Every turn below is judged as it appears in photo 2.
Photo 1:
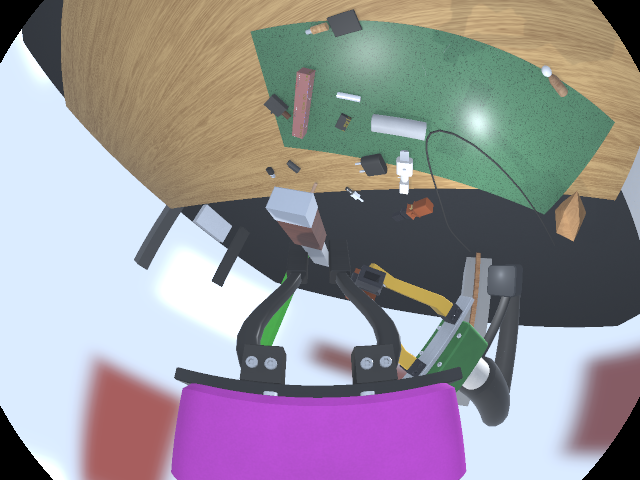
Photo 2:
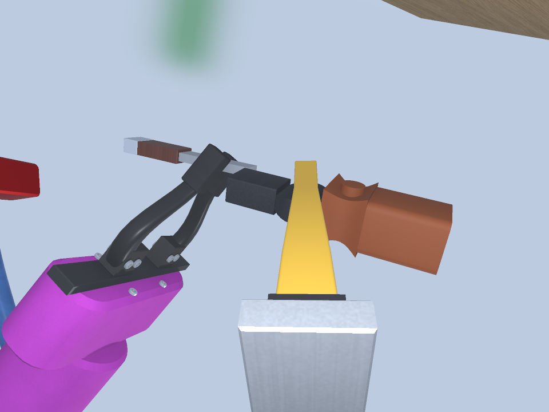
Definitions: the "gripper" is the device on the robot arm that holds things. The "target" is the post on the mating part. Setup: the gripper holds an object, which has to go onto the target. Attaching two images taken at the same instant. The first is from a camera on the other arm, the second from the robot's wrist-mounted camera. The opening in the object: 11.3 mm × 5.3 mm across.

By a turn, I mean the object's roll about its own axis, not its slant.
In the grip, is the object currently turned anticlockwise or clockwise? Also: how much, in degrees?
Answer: 17 degrees clockwise
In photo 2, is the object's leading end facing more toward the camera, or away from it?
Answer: away
